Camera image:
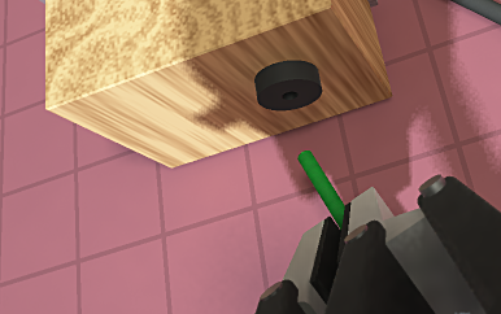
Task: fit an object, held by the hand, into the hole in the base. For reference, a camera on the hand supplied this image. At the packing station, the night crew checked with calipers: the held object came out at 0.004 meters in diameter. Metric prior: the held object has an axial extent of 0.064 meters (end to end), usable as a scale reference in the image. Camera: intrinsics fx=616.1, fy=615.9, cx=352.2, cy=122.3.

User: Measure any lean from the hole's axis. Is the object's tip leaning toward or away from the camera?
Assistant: It's leaning away from the camera.
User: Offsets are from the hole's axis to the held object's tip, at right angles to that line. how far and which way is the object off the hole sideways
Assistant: 0.8 mm right
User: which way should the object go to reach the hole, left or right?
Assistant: left
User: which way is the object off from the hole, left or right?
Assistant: right
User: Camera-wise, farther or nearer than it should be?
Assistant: Farther
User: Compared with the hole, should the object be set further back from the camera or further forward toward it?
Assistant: Further forward
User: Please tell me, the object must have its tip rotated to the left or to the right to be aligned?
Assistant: To the right.
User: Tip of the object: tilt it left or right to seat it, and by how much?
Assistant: Right by 19°
